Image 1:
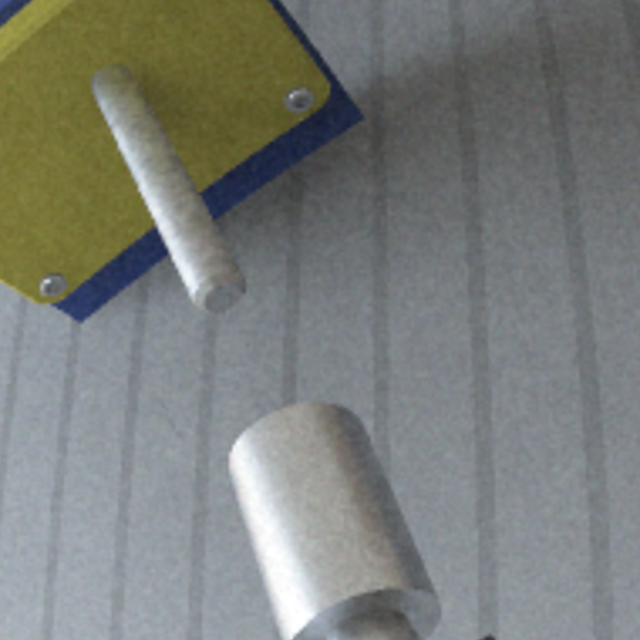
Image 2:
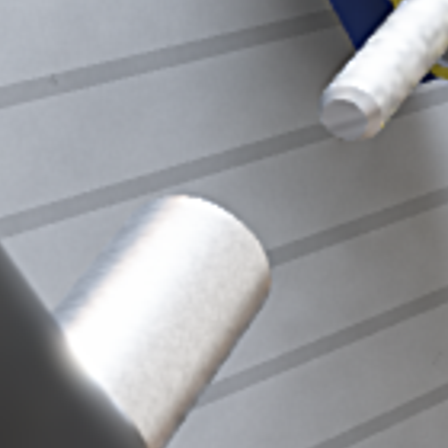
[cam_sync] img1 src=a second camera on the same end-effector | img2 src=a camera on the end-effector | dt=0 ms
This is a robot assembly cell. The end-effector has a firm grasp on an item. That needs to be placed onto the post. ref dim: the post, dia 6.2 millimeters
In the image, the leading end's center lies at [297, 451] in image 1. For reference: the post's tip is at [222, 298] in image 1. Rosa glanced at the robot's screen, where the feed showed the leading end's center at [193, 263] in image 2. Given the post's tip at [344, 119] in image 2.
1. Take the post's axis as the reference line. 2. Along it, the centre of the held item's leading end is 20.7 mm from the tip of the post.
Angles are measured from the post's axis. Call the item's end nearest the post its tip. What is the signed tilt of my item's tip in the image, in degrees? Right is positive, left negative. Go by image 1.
4.0°
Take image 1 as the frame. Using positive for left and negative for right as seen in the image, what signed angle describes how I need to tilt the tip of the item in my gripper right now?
4.0°
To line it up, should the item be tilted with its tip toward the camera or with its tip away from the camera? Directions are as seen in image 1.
Tilt it 8.6° with its tip toward the camera.
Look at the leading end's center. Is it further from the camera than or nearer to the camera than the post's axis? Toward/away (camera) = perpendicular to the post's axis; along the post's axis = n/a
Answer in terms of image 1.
further
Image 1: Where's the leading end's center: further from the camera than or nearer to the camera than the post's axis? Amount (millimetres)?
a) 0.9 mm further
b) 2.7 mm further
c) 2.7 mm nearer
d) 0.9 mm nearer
b
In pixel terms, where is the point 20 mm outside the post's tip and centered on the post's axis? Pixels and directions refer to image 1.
[289, 433]
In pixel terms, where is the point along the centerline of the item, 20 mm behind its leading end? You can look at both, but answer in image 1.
[357, 614]
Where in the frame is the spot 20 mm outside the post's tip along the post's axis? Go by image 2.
[223, 261]
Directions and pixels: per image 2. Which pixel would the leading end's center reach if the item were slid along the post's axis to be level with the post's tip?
[317, 119]
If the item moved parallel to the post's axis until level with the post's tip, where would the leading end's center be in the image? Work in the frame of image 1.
[229, 312]
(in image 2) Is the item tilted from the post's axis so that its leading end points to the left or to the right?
left
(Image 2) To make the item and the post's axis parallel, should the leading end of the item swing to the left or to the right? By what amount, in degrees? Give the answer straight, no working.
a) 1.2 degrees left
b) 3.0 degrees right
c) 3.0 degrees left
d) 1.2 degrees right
b
